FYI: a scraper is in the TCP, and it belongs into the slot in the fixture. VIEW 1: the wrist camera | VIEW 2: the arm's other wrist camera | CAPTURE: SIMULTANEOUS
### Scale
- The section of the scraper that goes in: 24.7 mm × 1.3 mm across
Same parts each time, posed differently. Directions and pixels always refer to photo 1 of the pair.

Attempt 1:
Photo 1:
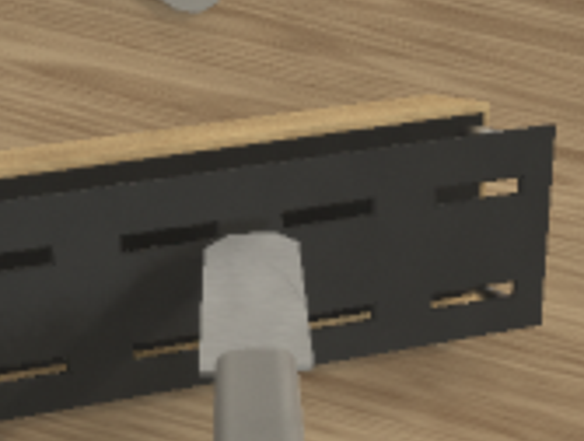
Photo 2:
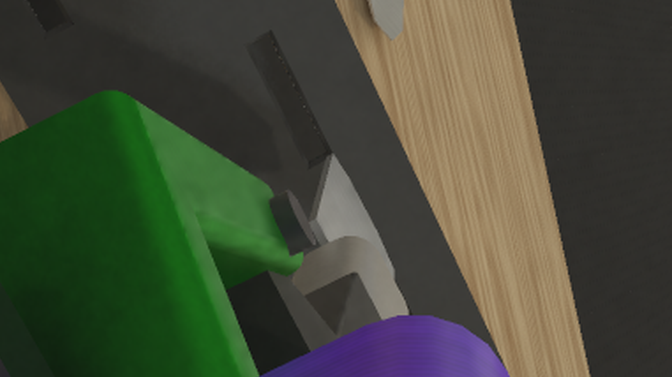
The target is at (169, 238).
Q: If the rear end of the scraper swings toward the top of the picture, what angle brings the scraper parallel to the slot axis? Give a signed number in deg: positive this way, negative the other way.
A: +13
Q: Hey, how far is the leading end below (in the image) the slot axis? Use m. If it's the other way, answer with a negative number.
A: -0.0035
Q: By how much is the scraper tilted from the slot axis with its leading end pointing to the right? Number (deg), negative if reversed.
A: +16
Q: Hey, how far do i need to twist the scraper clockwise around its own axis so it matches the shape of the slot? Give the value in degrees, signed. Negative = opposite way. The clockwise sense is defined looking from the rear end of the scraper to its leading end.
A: +1
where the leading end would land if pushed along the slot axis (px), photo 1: (232, 223)
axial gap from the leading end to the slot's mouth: 0.0173 m

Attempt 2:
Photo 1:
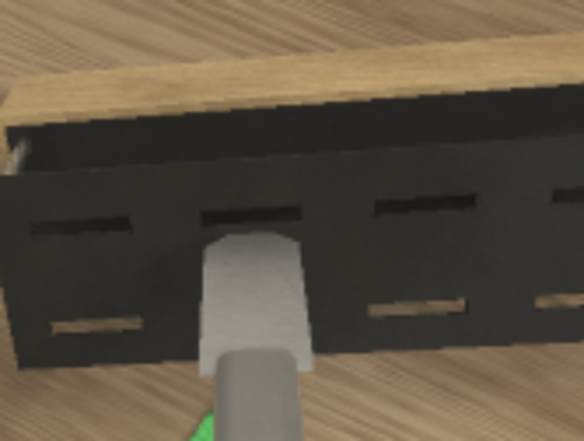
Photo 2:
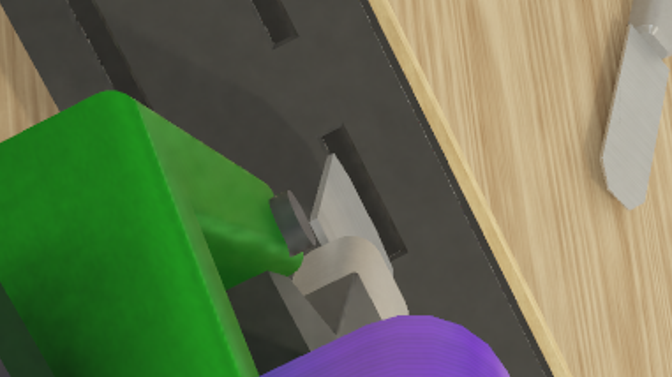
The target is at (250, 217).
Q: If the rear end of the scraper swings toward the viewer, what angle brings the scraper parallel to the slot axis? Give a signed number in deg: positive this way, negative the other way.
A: 0
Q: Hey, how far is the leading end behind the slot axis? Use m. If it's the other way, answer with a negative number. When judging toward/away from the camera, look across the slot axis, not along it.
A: 0.0000
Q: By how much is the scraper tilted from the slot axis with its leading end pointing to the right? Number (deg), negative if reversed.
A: 0
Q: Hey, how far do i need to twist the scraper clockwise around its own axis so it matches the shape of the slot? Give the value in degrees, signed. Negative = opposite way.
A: 0
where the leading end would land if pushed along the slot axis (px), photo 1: (250, 217)
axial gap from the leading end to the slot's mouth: 0.0111 m

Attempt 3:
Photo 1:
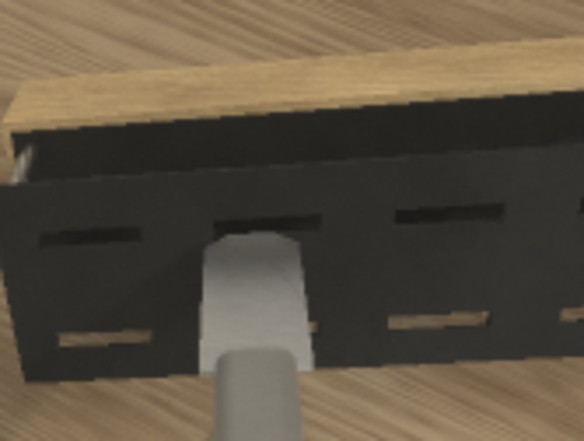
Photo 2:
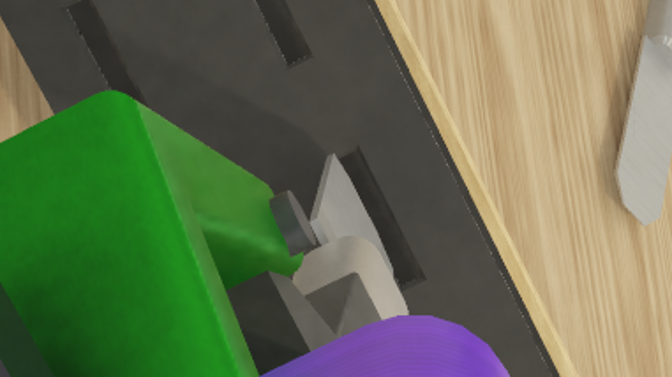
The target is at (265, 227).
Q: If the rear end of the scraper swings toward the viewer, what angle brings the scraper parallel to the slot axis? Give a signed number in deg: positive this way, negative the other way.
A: 0
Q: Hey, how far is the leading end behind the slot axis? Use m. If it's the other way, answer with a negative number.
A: +0.0016
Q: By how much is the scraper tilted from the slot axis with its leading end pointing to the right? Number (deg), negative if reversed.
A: 0
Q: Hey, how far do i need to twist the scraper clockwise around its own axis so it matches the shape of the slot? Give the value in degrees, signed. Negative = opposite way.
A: 0
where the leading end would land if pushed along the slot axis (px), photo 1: (250, 234)
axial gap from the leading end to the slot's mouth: 0.0001 m

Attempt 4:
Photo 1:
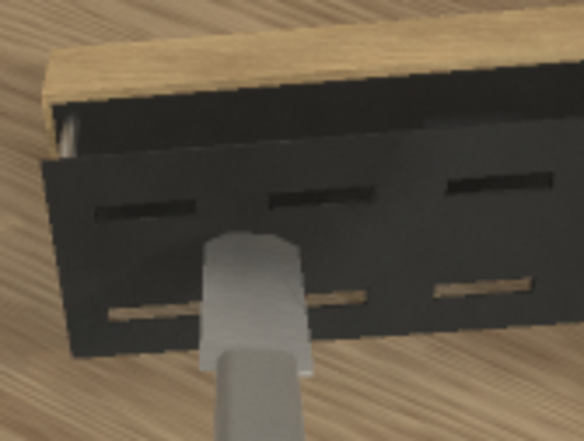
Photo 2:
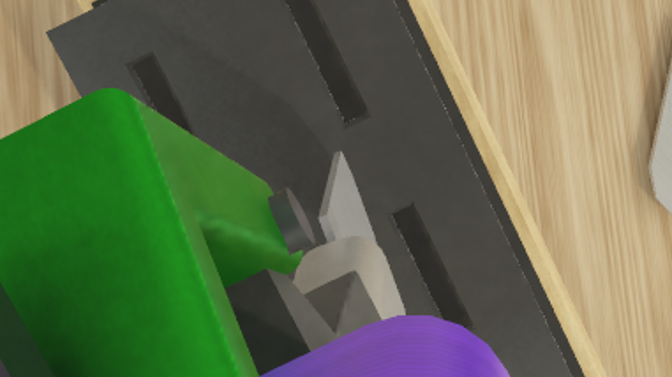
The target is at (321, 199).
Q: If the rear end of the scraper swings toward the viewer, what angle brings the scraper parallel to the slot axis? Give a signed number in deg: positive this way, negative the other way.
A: -3
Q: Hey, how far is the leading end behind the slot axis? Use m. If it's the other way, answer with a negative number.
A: +0.0009
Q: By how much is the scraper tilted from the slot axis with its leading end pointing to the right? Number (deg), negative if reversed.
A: +3
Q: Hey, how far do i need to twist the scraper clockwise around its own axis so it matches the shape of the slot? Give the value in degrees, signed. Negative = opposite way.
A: -6
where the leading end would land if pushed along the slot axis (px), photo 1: (248, 223)
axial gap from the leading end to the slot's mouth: 0.0069 m

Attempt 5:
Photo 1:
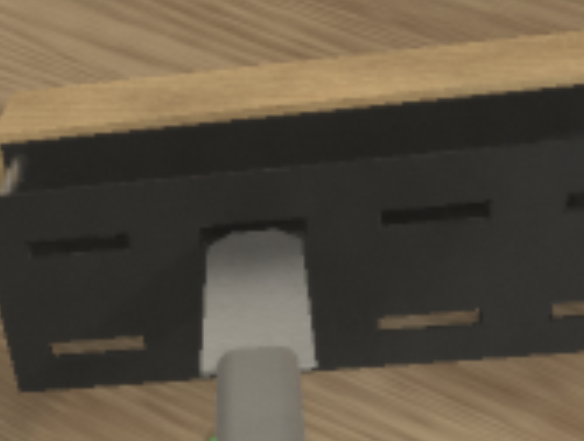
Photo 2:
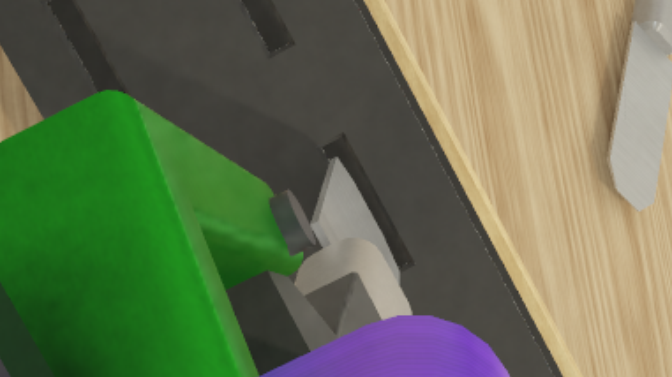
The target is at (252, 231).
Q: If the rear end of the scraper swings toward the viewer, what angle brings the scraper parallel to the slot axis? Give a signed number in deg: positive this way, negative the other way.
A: 0
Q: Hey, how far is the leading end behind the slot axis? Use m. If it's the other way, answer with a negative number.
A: +0.0001
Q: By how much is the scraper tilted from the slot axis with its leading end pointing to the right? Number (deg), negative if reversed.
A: 0
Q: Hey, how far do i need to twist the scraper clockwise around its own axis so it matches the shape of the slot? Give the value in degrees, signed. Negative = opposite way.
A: 0
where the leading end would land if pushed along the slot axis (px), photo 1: (254, 232)
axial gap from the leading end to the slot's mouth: 0.0002 m

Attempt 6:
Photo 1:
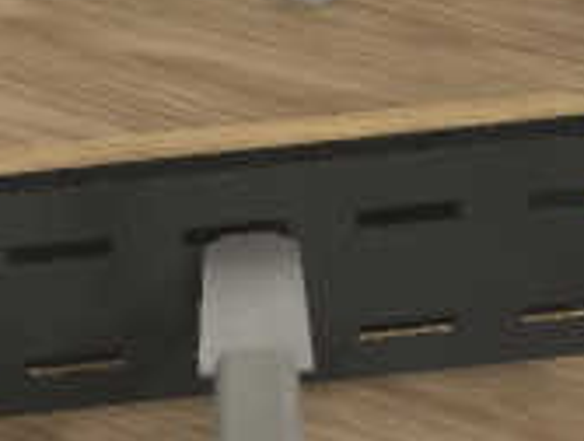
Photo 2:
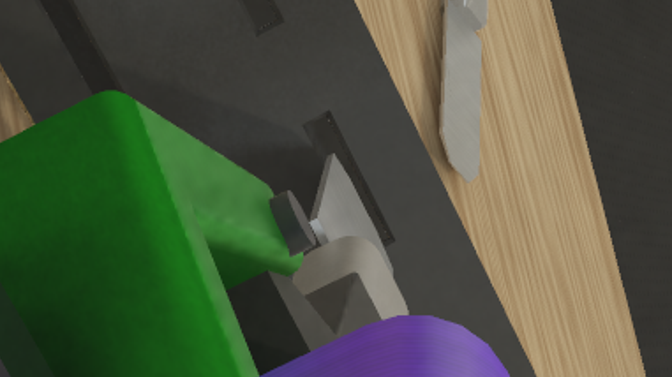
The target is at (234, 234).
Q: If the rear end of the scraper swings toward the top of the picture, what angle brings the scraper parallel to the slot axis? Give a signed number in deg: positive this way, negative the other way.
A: +13
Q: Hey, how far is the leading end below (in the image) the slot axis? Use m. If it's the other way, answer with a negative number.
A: -0.0003
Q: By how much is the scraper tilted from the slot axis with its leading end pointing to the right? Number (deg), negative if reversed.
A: +6
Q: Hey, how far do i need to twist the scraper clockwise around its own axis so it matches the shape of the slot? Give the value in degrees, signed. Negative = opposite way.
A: 0
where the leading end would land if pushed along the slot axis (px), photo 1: (249, 233)
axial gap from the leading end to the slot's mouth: 0.0023 m
